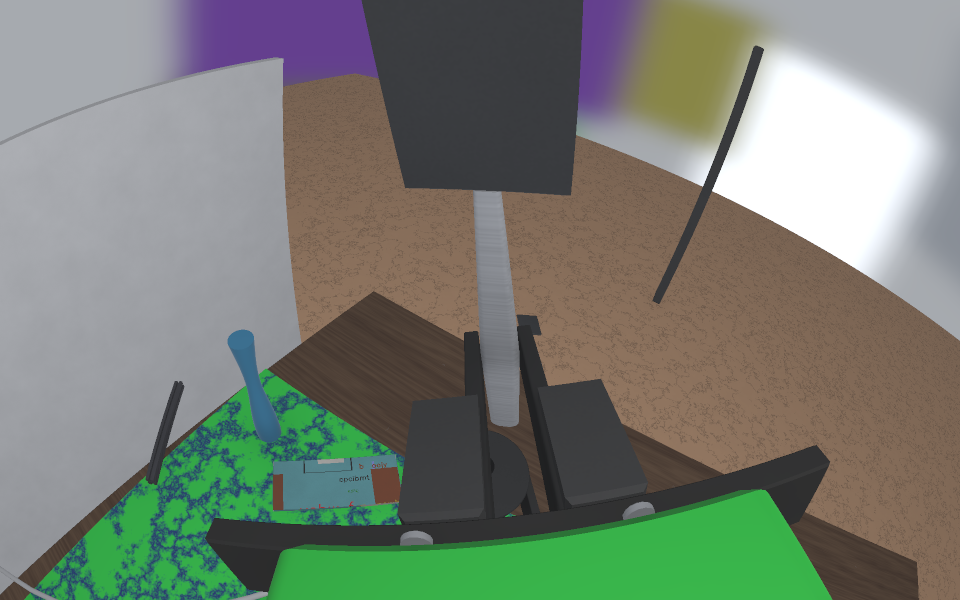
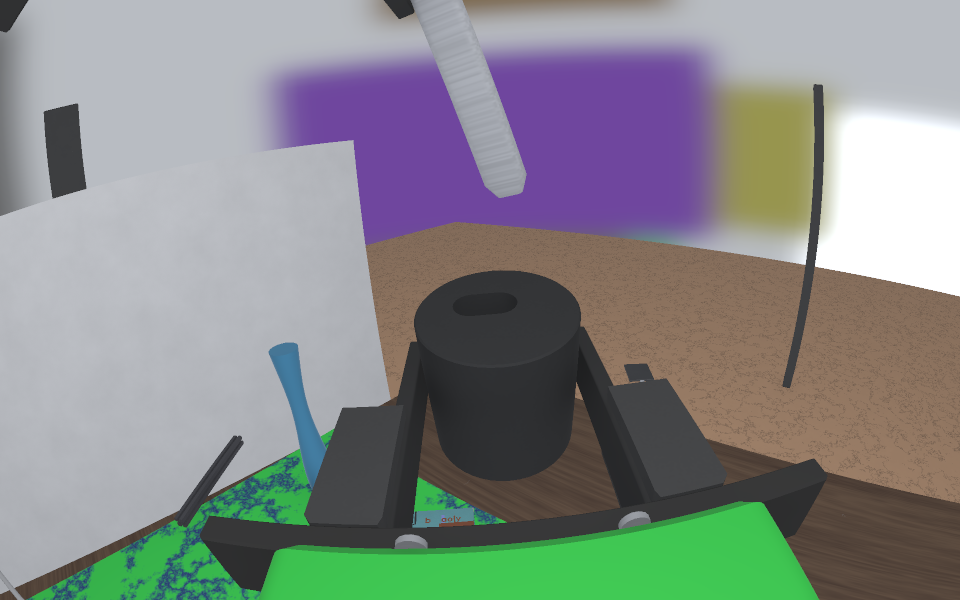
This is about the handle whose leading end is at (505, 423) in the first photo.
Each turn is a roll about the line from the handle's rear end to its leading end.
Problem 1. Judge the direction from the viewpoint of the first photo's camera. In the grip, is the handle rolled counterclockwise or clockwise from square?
Clockwise
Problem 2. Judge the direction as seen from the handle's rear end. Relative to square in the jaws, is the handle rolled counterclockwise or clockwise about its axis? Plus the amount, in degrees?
14 deg clockwise
